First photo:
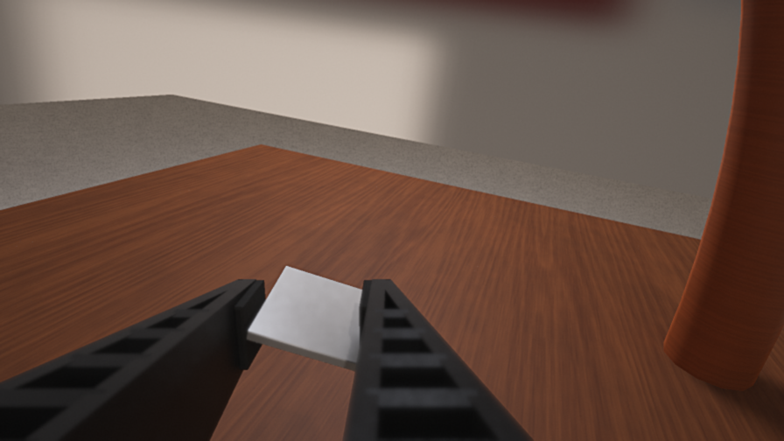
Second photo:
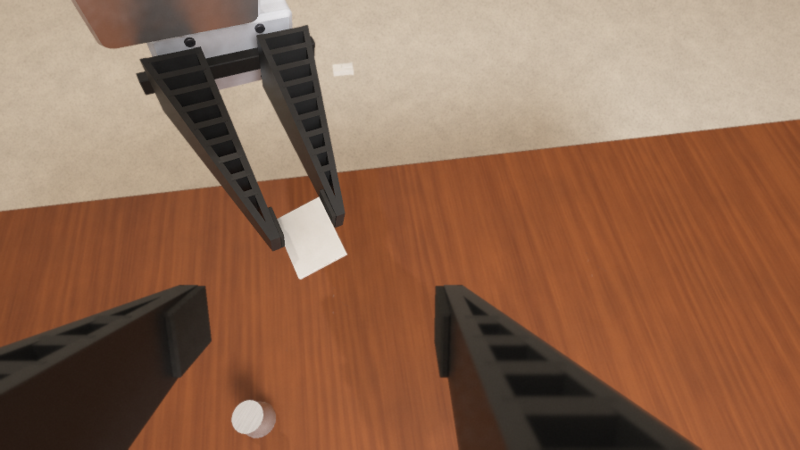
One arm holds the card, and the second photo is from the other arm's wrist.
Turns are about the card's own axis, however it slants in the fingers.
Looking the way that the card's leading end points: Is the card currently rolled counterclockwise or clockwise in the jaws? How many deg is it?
clockwise, 19°

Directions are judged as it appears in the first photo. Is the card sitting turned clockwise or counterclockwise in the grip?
clockwise

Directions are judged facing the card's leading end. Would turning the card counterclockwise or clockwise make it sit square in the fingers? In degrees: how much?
clockwise, 19°

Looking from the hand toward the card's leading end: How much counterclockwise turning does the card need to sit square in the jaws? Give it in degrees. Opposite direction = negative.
19
